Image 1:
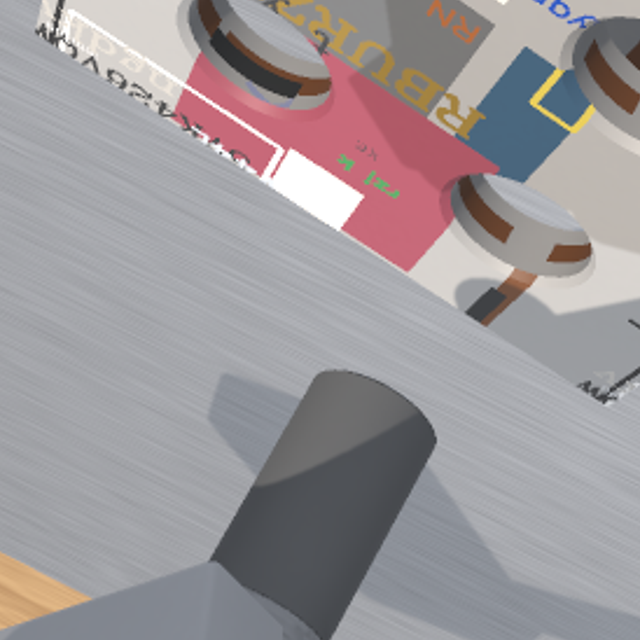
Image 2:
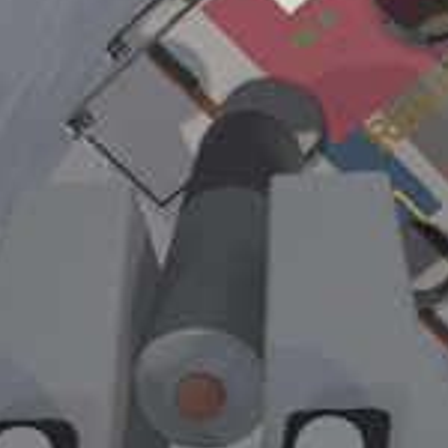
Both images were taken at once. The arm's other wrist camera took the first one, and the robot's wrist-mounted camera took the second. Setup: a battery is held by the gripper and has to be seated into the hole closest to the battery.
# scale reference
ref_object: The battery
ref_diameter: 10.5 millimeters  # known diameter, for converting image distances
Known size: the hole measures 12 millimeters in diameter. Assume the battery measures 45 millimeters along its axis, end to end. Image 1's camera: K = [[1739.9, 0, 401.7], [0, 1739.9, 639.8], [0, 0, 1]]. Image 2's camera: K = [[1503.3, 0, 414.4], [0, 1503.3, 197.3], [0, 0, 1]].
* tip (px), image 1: (376, 409)
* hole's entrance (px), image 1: (516, 233)
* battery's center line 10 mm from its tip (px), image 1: (315, 518)
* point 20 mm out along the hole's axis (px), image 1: (401, 444)
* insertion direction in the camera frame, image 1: [0.44, -0.85, 0.29]
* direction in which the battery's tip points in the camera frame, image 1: [0.45, -0.84, 0.30]
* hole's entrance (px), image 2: (269, 130)
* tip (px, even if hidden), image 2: (250, 157)
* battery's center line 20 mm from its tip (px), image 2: (231, 246)
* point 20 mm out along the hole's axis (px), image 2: (253, 206)
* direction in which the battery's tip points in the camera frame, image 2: [-0.02, -0.42, 0.91]
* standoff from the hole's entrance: 17.2 mm
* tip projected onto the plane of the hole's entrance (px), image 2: (264, 95)
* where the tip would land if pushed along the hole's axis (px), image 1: (474, 231)
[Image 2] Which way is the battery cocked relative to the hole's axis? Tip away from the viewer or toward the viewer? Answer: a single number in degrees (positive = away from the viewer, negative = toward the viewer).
0
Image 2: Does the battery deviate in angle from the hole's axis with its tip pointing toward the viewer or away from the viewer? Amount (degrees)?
0°
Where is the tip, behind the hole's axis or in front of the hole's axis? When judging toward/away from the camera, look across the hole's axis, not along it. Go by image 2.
in front
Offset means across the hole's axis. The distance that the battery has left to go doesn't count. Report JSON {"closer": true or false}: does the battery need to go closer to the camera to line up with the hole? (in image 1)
{"closer": true}
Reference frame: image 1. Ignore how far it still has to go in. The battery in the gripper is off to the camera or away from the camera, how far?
Away from the camera, 3.0 mm.
